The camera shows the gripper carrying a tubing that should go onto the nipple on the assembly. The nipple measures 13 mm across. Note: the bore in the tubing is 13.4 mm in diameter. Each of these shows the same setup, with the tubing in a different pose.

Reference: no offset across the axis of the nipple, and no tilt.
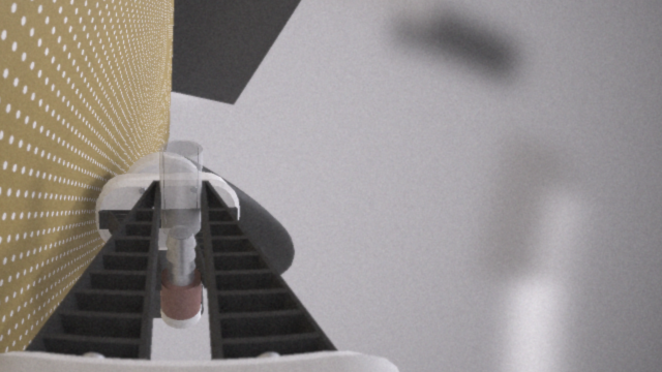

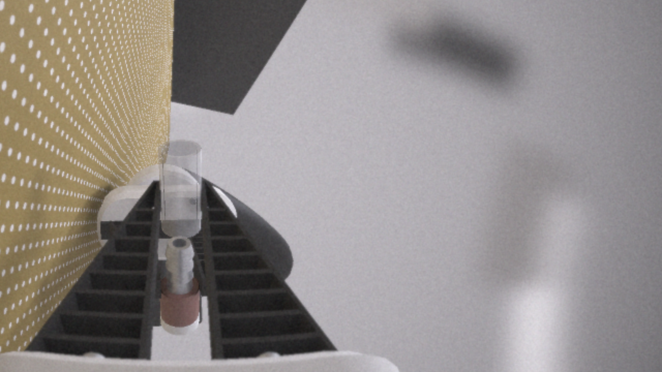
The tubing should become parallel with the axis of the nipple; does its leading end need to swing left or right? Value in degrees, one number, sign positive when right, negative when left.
-1
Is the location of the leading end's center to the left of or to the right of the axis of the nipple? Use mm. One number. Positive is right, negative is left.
+1
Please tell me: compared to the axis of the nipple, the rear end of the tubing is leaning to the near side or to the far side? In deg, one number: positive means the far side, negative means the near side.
-1
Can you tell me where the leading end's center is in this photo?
(181, 227)

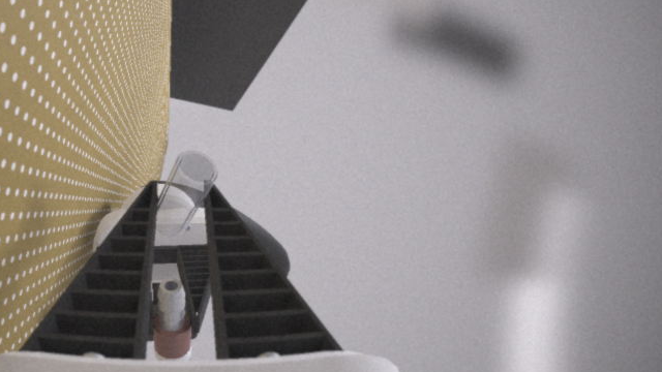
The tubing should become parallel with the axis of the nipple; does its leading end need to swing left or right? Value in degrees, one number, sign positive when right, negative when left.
+17
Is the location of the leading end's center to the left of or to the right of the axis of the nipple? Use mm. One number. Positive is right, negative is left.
0
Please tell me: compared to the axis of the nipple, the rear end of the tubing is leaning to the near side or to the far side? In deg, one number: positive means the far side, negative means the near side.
-21
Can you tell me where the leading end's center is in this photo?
(169, 220)

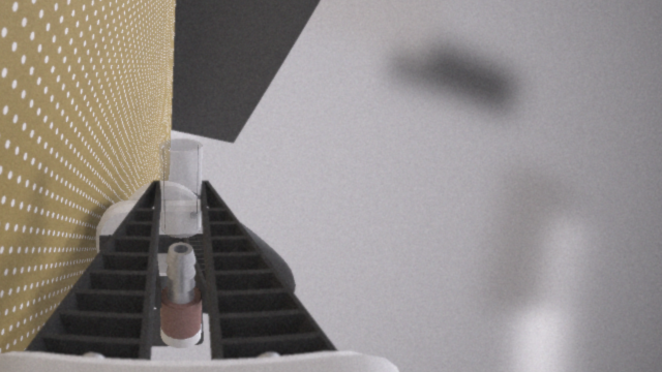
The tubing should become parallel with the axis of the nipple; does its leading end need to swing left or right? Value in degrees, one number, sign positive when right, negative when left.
0
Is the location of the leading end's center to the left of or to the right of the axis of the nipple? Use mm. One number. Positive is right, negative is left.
0
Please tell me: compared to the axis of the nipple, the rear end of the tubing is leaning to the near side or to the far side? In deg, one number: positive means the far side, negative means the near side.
0
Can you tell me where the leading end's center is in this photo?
(180, 227)

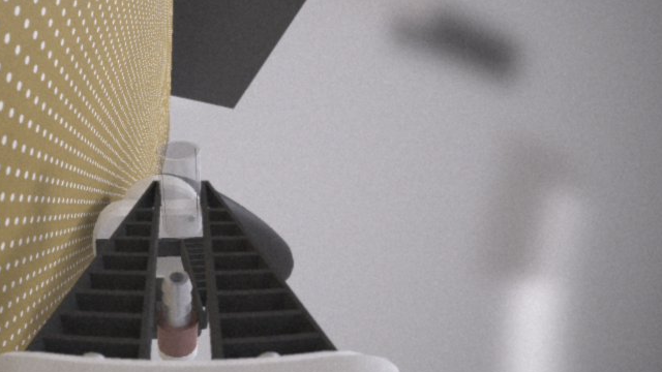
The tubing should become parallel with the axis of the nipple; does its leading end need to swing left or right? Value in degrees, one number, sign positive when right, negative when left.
-3
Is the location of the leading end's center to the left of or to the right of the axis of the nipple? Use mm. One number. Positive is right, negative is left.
+2
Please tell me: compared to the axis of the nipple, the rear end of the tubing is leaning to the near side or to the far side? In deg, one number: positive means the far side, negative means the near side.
-2
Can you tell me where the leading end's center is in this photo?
(182, 226)

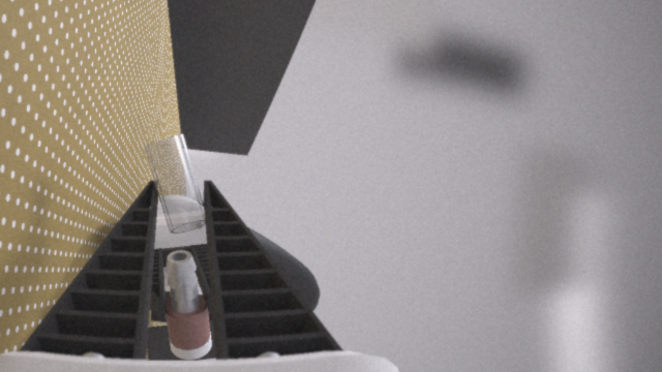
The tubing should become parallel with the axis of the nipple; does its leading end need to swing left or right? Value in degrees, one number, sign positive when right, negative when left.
-10
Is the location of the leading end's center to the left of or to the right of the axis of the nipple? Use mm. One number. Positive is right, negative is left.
+5
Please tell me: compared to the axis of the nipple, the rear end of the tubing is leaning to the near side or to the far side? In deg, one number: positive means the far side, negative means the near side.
+16
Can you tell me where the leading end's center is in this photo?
(189, 226)

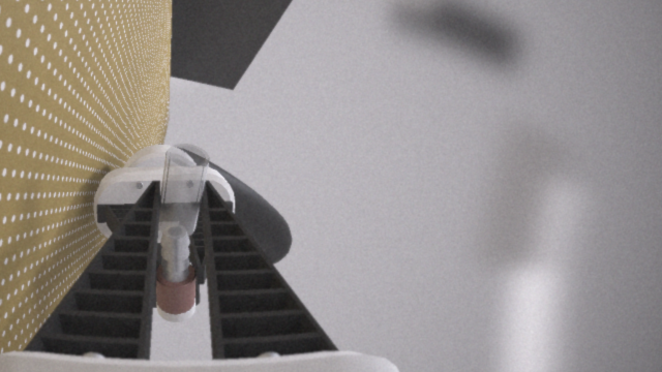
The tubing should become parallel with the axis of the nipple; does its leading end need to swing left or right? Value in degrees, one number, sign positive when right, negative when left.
+7
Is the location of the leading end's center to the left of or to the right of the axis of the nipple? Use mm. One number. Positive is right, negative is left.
+1
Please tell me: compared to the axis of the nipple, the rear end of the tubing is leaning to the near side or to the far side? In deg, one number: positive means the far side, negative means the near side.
-7
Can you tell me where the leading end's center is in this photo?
(176, 224)

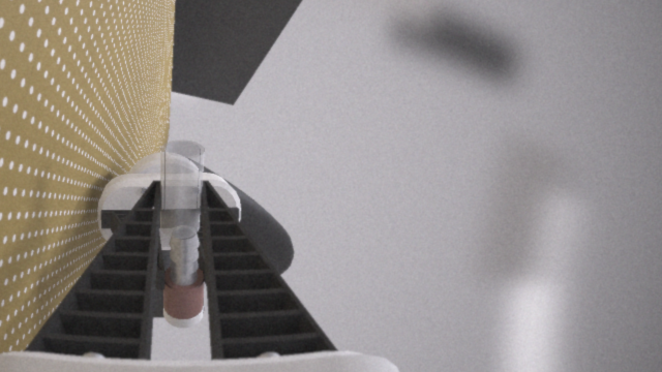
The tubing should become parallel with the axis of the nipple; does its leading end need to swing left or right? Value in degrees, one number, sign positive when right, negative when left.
+2
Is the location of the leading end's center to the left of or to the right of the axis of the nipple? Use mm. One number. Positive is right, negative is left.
-2
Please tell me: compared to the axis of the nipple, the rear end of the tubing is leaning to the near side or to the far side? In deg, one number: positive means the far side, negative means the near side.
0
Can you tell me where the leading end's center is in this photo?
(179, 226)
